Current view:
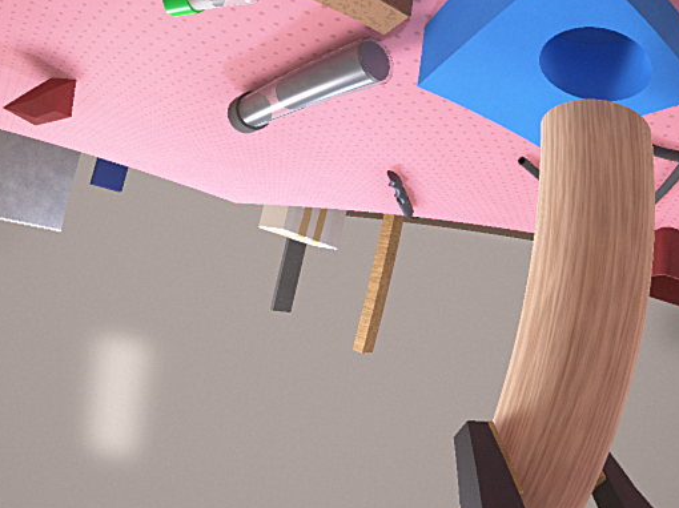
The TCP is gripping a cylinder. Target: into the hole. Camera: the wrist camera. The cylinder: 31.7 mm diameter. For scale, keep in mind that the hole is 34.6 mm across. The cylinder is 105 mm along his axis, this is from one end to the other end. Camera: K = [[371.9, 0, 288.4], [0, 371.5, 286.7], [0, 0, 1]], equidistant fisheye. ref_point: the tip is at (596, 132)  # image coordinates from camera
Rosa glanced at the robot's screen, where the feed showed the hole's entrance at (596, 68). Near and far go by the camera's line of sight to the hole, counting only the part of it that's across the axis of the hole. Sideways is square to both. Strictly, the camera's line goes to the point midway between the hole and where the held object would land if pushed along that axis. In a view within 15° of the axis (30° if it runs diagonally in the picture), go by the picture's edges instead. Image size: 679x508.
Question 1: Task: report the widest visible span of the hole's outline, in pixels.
114
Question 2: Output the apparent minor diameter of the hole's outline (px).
73
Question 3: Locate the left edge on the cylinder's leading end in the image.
(541, 130)
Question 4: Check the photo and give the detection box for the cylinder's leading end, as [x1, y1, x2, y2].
[541, 99, 651, 159]
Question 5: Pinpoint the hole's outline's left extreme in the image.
(540, 67)
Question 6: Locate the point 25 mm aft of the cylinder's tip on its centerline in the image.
(595, 223)
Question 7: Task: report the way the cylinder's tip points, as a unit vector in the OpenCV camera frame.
[0.21, -0.98, -0.02]
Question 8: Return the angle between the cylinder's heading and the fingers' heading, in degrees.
61
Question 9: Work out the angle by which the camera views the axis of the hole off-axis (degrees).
52
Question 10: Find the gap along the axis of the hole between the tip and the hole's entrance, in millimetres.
20.8
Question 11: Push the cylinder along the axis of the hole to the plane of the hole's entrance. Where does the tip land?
(592, 70)
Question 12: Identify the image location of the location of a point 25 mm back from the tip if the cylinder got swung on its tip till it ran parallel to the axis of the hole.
(593, 223)
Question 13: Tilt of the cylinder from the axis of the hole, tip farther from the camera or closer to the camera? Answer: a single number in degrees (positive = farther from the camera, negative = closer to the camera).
0
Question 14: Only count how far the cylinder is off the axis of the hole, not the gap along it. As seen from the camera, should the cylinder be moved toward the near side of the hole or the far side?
near
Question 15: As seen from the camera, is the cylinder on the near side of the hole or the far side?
far
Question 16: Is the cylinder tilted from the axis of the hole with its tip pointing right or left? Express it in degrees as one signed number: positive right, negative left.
-1
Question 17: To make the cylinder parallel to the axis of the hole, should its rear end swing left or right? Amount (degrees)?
1 deg left
